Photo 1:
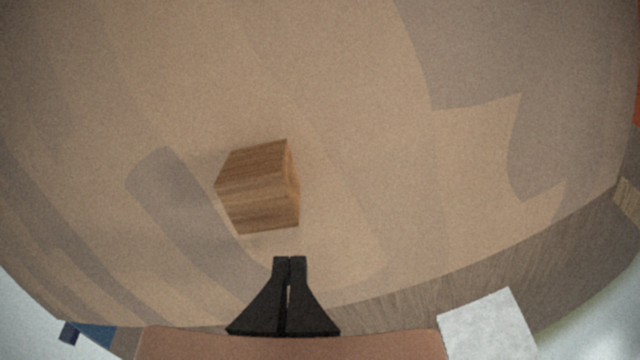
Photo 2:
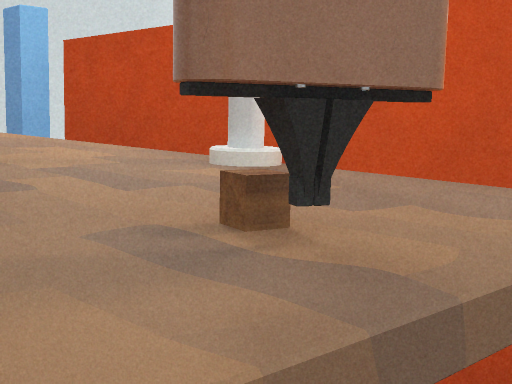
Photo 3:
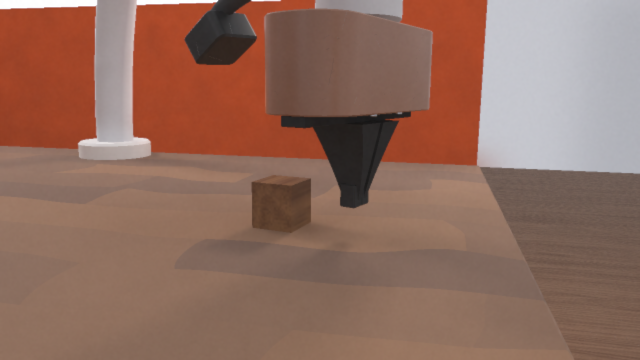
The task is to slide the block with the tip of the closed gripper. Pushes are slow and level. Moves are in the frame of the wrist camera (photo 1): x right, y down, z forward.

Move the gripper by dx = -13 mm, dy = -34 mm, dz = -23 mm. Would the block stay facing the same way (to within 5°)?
No.

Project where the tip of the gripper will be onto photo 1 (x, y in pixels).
(258, 207)
